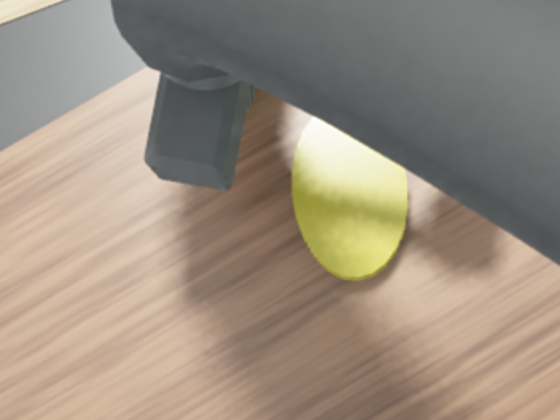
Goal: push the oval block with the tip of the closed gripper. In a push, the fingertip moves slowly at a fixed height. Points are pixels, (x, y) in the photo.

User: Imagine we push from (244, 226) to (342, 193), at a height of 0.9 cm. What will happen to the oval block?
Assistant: It slides along with almost no turn.
